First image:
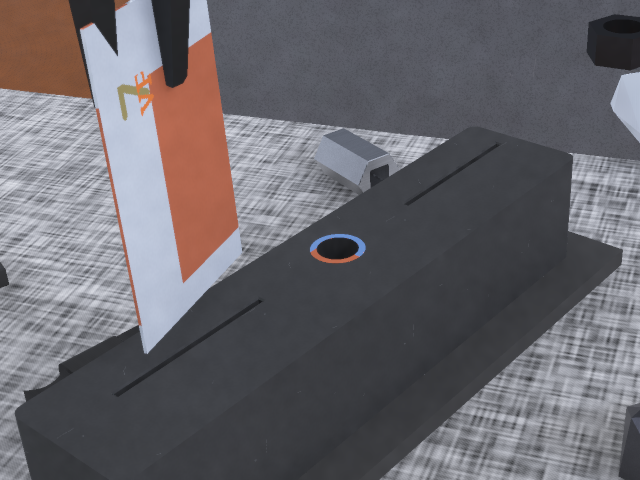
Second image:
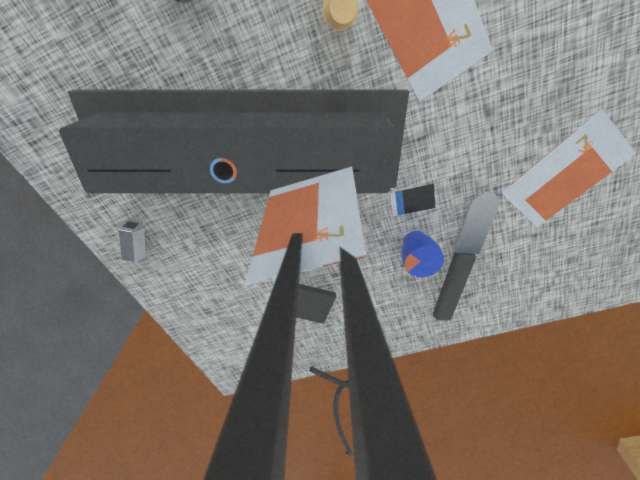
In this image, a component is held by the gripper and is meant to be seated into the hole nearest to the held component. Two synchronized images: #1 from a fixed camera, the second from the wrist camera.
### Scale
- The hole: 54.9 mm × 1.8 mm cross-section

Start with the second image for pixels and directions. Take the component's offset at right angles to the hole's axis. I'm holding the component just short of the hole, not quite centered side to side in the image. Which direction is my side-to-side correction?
Rightward.
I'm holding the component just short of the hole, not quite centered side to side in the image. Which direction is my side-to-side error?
Leftward.
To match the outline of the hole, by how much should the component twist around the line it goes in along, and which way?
Clockwise, 18.1°.
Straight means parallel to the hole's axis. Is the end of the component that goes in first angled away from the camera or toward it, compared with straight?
toward
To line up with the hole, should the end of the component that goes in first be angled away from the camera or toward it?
away
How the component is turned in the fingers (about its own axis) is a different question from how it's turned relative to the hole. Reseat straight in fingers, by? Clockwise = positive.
+18.1°
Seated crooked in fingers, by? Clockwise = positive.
-18.1°
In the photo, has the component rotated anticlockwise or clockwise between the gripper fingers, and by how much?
It has rotated 18.1° anticlockwise between the fingers.
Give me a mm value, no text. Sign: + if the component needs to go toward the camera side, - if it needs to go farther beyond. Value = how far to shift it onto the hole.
1.2
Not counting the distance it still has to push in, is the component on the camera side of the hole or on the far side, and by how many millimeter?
On the far side, 1.2 mm.
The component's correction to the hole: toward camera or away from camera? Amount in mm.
Toward camera, 1.2 mm.
